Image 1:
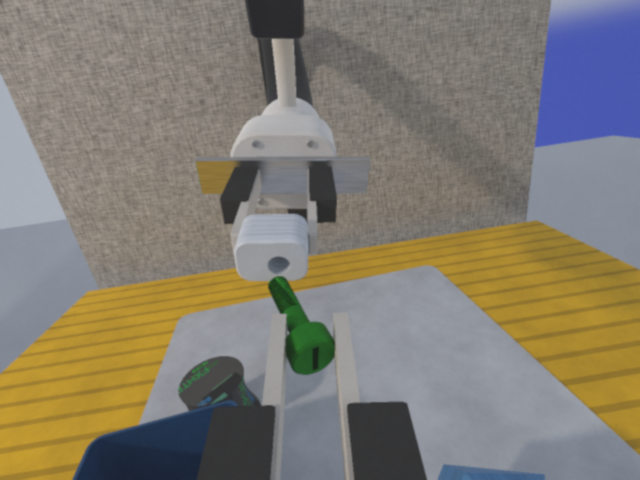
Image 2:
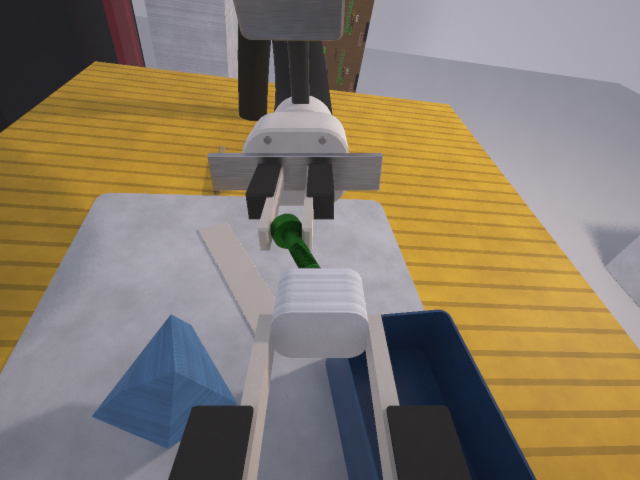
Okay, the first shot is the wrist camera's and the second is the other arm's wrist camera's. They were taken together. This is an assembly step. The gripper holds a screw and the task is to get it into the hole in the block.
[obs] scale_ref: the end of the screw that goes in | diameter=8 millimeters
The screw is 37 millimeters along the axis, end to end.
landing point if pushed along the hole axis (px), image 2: (311,292)

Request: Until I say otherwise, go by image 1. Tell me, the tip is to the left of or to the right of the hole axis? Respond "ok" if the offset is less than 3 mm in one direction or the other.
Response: ok

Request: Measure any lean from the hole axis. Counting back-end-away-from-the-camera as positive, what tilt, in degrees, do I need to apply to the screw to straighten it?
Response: 3.8 degrees

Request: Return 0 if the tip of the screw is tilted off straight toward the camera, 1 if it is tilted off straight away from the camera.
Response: 1
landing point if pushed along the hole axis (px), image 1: (279,265)
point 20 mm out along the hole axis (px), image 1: (275,299)
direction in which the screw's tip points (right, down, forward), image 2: [0.37, 0.52, -0.77]
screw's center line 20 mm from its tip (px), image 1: (295,319)
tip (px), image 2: (312,272)
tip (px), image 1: (277,283)

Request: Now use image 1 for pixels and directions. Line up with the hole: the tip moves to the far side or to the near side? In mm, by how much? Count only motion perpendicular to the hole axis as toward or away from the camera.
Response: 0.3 mm to the far side

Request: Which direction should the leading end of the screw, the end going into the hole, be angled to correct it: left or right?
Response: right

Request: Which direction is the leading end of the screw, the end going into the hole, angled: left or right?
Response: left
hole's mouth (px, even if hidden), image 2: (312,292)
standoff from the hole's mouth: 11.4 mm
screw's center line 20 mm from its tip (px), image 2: (296,245)
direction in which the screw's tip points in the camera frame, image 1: [-0.40, -0.50, 0.76]
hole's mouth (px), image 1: (279,265)
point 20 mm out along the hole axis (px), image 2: (312,260)
